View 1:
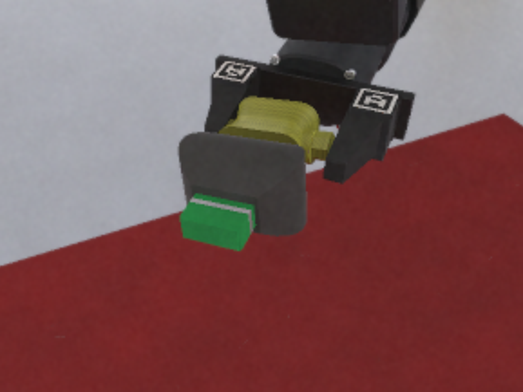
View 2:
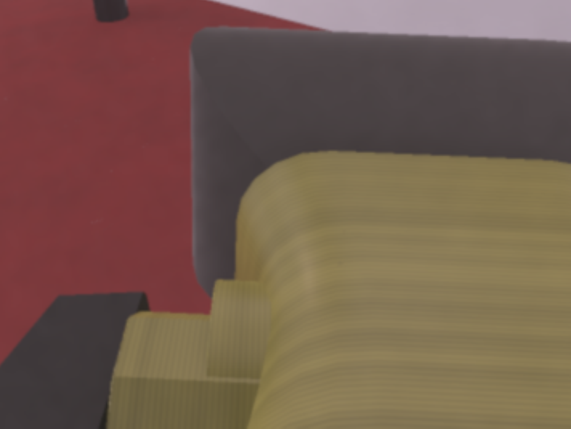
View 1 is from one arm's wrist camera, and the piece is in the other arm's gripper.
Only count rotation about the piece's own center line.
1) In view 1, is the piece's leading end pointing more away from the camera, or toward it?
Toward
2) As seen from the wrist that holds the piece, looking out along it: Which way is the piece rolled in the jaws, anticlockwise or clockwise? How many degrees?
7° clockwise
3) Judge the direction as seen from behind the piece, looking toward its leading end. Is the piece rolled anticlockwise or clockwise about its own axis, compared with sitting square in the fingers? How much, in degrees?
7° clockwise
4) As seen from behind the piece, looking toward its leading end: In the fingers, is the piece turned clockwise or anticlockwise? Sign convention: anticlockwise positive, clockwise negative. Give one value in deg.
-7
